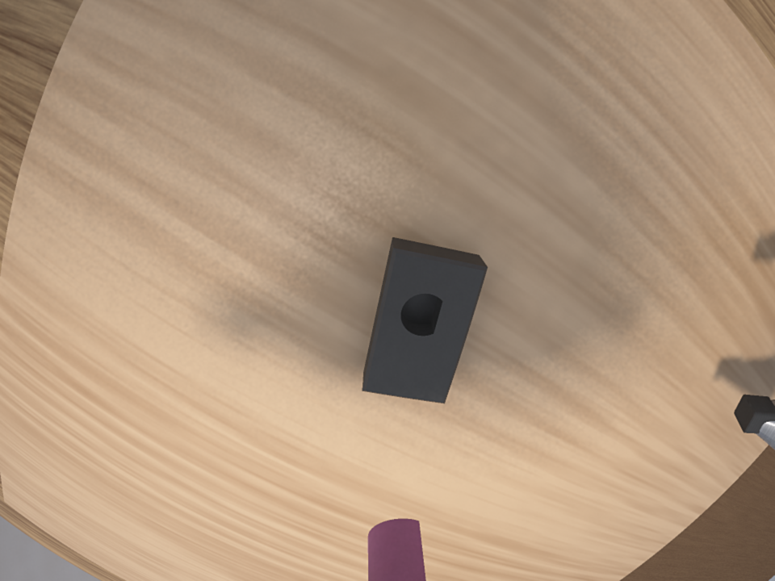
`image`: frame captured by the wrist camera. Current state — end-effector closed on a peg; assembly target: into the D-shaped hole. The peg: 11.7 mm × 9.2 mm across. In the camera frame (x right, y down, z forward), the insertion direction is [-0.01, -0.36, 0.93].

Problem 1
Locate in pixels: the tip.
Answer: (400, 536)
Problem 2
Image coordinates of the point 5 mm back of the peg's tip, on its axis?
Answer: (401, 558)
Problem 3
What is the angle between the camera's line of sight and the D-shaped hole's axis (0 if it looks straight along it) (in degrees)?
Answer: 26°
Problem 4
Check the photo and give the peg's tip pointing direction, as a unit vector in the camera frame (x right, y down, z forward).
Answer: [-0.04, -0.39, 0.92]
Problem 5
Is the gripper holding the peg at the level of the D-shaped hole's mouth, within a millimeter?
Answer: No
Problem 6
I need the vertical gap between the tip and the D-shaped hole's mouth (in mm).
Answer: 62.1 mm
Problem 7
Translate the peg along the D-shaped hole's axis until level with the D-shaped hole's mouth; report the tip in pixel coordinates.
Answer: (393, 362)
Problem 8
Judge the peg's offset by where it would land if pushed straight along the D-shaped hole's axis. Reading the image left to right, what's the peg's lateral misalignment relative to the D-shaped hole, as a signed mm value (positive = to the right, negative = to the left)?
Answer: -10.5 mm
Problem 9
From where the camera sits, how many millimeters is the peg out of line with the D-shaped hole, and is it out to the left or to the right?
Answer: 10.5 mm, to the left
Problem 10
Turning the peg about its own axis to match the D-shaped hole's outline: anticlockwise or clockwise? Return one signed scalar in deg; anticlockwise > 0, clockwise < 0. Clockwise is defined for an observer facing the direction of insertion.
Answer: -12
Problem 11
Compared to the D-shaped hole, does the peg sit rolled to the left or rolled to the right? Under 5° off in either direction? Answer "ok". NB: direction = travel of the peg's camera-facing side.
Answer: Left
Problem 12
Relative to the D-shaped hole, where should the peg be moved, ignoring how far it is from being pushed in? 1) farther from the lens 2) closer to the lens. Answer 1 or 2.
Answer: 2
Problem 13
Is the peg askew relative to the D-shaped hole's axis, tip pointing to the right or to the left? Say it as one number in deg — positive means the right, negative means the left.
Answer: -1
